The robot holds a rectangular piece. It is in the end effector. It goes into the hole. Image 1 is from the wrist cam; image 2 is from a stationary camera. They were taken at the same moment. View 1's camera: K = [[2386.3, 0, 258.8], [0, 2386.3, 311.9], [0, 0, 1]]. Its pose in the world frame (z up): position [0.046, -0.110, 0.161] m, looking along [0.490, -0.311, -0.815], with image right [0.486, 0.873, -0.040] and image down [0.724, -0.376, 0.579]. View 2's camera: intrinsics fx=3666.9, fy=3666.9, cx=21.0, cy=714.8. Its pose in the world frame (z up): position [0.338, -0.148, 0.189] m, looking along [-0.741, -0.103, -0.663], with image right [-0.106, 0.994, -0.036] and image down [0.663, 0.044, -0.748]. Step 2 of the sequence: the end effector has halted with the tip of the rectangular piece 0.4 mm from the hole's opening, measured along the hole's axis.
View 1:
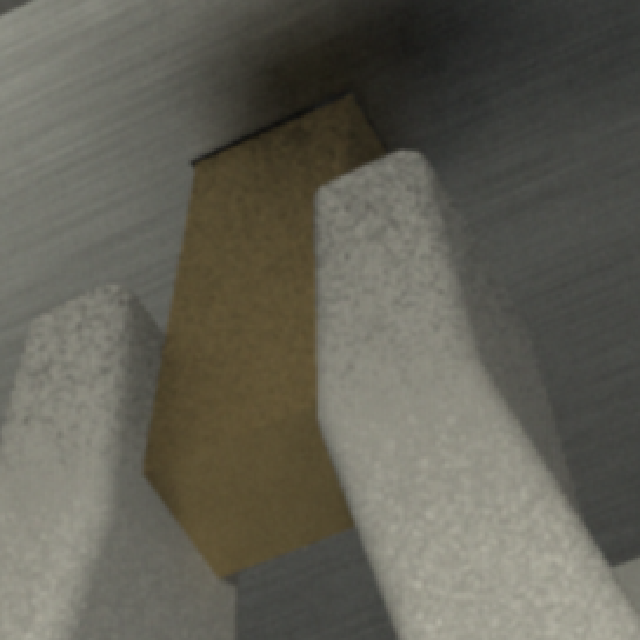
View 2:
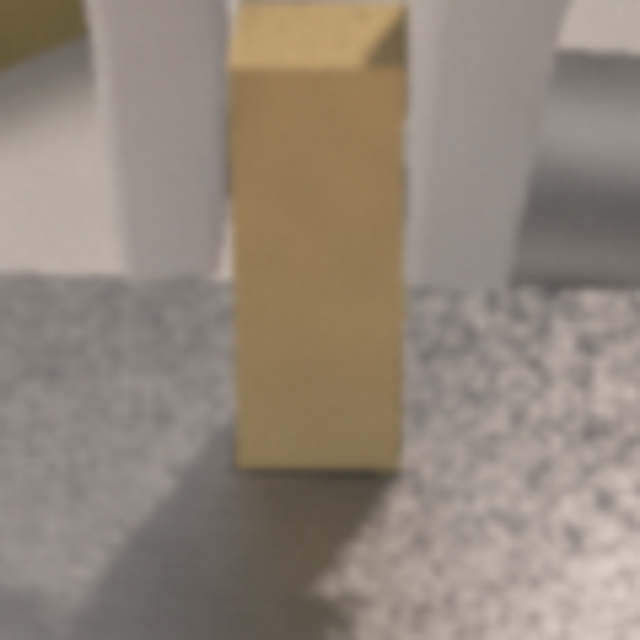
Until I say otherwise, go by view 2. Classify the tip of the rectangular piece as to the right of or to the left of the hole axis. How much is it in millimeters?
0.1 mm right

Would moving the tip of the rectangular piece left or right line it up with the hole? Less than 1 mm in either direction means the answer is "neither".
neither

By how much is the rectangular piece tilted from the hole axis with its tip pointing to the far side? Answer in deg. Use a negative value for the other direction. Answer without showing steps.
-1

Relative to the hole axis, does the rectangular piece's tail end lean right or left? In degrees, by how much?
1° left
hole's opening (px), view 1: (301, 176)
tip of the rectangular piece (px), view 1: (303, 178)
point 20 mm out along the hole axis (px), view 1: (293, 350)
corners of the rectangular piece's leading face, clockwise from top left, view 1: (195, 163), (351, 94), (411, 194), (258, 259)
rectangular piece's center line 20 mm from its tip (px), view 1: (285, 351)
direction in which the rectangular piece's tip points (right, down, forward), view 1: [0.07, -0.57, 0.82]
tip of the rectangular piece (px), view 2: (321, 433)
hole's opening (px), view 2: (319, 436)
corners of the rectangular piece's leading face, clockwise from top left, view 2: (244, 397), (403, 400), (400, 469), (236, 466)
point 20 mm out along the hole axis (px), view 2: (324, 210)
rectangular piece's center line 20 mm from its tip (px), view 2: (320, 203)
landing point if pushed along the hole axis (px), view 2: (320, 437)
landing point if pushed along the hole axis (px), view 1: (303, 176)
